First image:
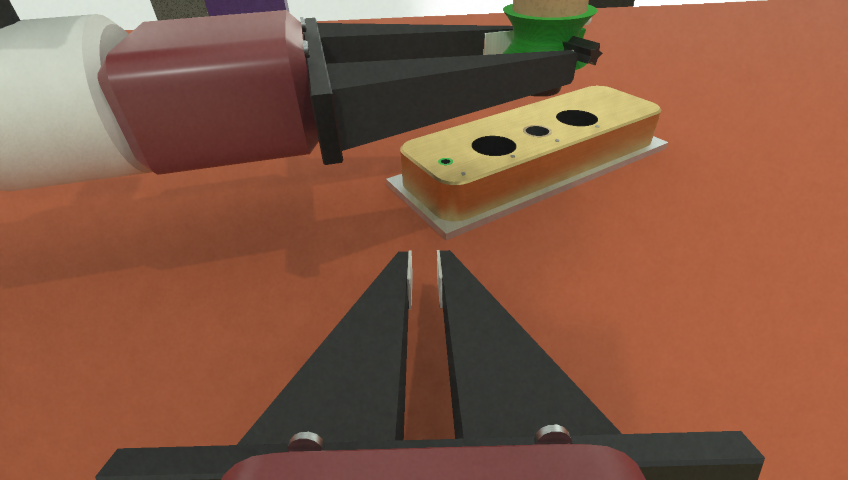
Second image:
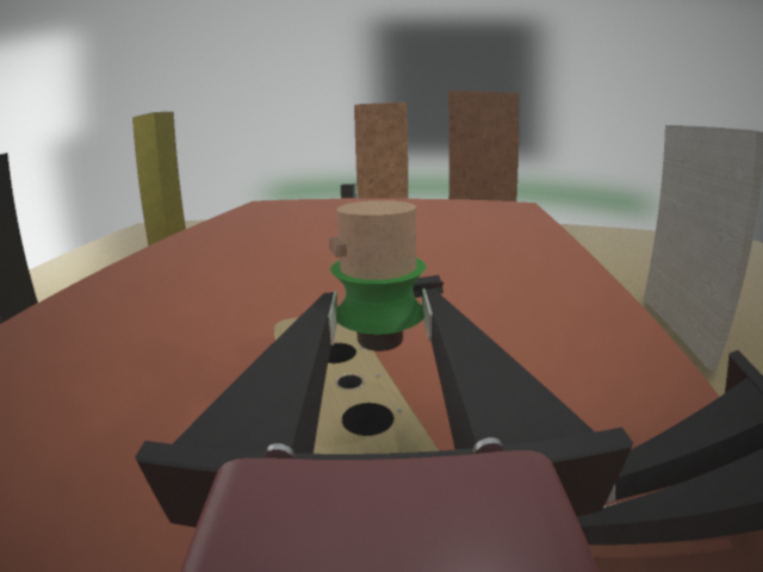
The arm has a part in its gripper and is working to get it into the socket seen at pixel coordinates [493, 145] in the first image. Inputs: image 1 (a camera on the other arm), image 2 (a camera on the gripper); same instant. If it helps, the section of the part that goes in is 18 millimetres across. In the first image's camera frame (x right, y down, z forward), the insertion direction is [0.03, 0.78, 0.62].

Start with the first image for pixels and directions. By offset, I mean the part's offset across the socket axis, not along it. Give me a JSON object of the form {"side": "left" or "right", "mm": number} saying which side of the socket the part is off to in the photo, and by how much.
{"side": "right", "mm": 17}
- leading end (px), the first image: [538, 89]
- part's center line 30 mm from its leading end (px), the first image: [549, 9]
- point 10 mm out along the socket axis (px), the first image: [495, 124]
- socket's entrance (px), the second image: [367, 418]
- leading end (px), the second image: [380, 340]
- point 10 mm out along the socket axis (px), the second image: [366, 398]
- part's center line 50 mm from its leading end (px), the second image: [376, 211]
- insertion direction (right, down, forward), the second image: [0.03, 0.93, 0.36]
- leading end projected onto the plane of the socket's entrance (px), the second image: [381, 394]
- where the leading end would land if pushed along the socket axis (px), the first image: [530, 146]
